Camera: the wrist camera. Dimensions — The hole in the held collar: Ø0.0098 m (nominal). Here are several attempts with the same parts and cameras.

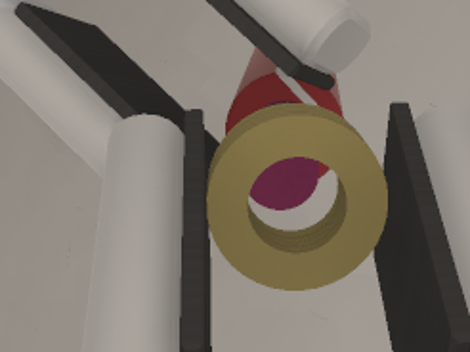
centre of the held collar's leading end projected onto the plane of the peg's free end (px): (291, 184)
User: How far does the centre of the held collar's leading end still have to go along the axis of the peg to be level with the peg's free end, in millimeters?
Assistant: Can't tell exactly from nearly end-on: roughly 0 to 8 mm. A look from the side would help.

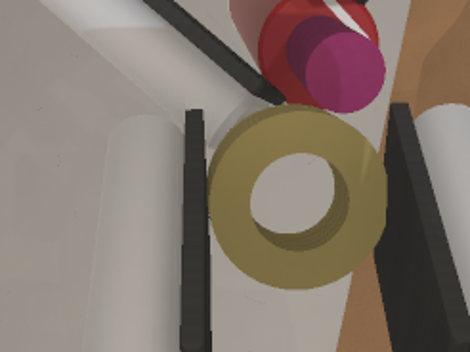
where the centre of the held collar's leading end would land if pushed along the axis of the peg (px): (287, 185)
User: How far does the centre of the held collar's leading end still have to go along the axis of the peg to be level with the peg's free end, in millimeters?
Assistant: Can't tell exactly from nearly end-on: roughly 0 to 8 mm. A look from the side would help.

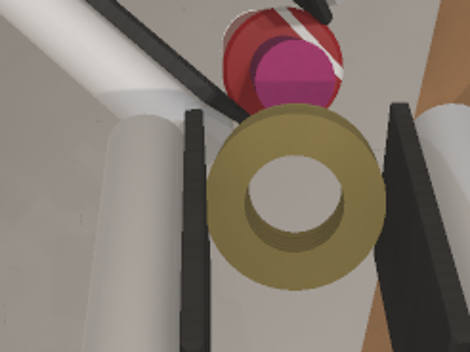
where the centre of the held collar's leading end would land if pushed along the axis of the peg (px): (294, 185)
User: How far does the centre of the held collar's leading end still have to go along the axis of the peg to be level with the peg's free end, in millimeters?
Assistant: Can't tell exactly from nearly end-on: roughly 0 to 8 mm. A look from the side would help.

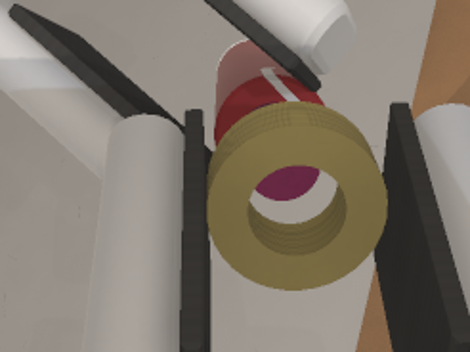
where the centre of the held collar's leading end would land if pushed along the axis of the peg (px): (289, 176)
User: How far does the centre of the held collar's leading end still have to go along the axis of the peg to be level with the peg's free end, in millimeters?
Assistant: Can't tell exactly from nearly end-on: roughly 0 to 10 mm. A look from the side would help.

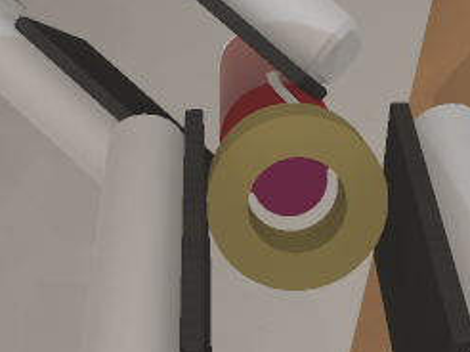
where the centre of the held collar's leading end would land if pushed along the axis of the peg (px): (289, 179)
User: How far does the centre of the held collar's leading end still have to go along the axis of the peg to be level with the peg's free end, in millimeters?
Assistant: Can't tell exactly from nearly end-on: roughly 0 to 10 mm. A look from the side would help.

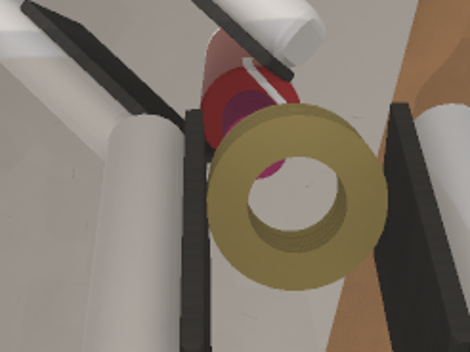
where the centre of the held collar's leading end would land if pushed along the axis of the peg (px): (279, 147)
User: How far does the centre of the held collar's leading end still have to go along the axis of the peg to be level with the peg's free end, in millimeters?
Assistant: Can't tell exactly from nearly end-on: roughly 15 to 27 mm. A look from the side would help.

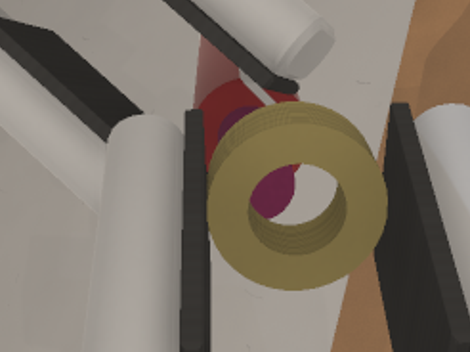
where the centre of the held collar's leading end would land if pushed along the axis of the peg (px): (290, 180)
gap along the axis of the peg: 0.8 mm

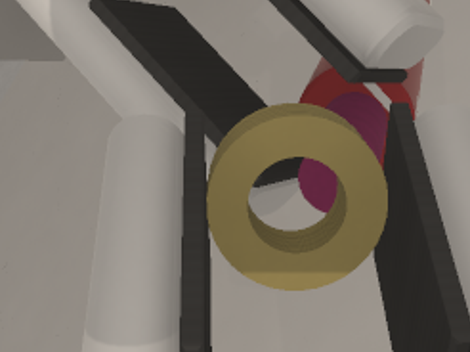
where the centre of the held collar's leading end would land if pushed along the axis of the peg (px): (295, 176)
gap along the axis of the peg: 3.0 mm
